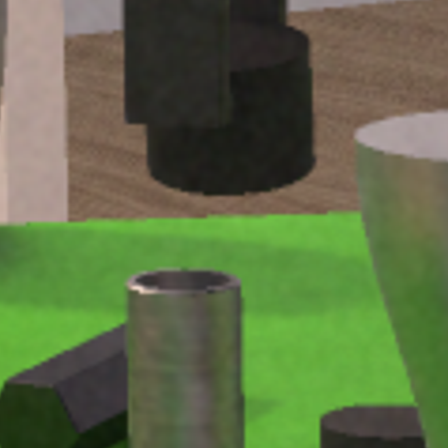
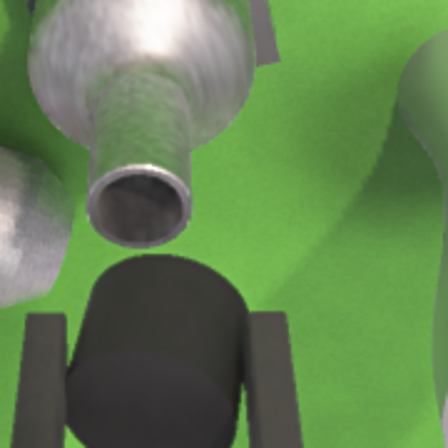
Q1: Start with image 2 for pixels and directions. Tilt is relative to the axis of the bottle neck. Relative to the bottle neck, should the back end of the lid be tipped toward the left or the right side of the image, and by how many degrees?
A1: Toward the right side, 10 degrees
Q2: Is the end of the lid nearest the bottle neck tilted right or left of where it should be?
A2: right
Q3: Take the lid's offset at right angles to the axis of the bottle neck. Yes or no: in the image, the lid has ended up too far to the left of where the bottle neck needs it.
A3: No
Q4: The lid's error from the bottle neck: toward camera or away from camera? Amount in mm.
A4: Away from camera, 4 mm.
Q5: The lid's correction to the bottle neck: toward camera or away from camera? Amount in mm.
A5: Toward camera, 4 mm.
